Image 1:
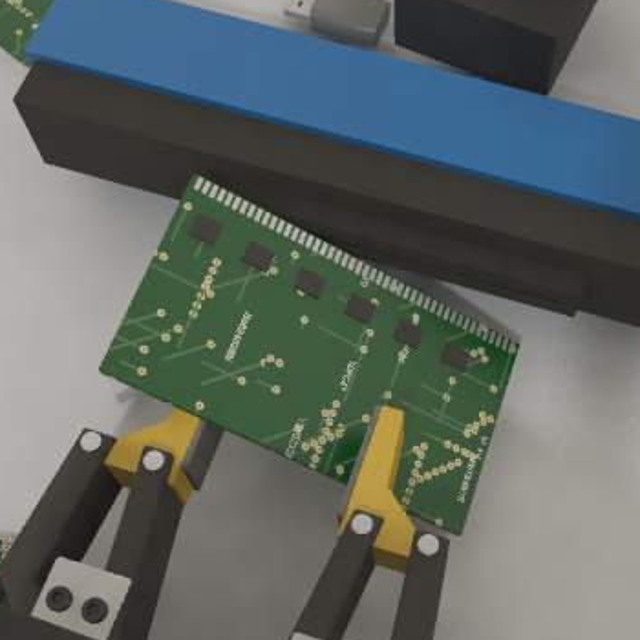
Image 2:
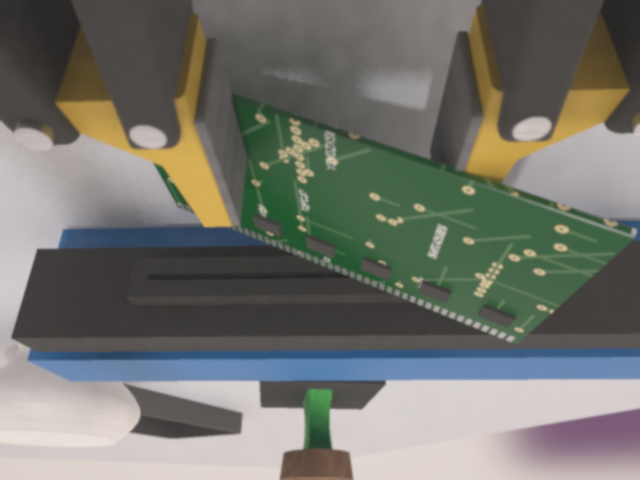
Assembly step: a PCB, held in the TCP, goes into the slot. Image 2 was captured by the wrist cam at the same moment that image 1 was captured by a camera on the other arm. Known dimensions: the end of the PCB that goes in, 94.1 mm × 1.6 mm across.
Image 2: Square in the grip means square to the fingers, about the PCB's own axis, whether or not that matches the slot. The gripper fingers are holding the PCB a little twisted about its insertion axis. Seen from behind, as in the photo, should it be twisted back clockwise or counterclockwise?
Counterclockwise
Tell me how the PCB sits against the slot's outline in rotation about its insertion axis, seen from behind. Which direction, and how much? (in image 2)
Clockwise, 24 degrees
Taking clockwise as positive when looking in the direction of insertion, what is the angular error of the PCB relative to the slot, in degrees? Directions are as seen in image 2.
24°
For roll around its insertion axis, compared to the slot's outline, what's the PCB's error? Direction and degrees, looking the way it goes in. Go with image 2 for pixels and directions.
Clockwise 24°
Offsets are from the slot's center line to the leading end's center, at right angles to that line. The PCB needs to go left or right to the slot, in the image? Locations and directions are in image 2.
Left
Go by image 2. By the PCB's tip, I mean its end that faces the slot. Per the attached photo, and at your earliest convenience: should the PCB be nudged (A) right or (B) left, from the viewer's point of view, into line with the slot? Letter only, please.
B
